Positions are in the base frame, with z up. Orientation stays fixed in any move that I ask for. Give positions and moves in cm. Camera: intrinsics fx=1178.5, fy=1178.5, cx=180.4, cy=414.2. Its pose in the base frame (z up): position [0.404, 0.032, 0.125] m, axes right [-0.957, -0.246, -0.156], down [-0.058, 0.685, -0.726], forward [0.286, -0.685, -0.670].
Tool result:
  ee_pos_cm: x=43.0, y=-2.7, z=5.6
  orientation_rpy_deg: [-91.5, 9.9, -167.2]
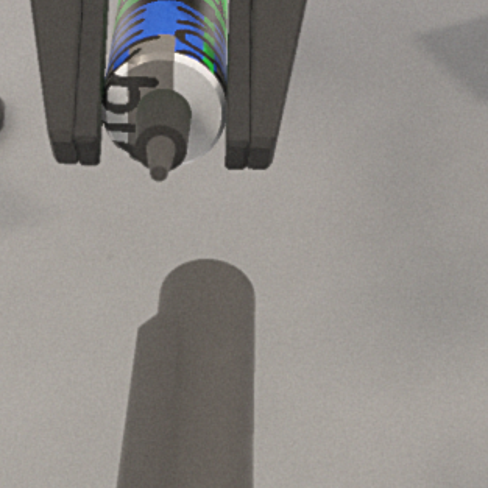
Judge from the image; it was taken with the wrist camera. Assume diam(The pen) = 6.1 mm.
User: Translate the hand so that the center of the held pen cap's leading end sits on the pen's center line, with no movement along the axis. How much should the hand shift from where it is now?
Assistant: x=0.4, y=0.1, z=0.8

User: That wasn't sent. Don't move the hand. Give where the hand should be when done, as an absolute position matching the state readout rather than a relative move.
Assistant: x=43.0, y=-2.7, z=5.6
